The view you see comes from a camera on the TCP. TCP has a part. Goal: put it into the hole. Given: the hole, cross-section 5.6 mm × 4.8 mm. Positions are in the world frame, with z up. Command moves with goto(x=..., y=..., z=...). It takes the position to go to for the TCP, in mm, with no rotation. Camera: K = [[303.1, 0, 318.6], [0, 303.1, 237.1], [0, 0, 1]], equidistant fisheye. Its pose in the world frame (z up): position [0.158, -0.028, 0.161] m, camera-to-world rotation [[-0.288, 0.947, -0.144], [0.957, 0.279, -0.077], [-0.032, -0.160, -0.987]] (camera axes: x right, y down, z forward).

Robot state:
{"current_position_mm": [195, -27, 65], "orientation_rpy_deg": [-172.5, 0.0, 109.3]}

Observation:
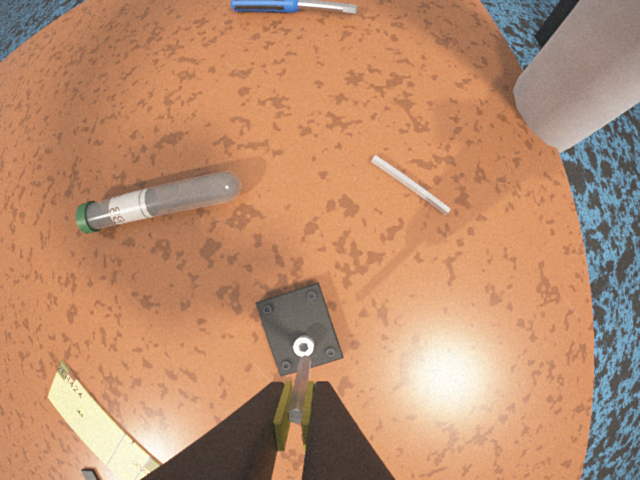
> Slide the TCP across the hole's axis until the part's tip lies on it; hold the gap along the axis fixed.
goto(x=193, y=-30, z=65)

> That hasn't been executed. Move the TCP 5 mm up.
goto(x=195, y=-27, z=70)
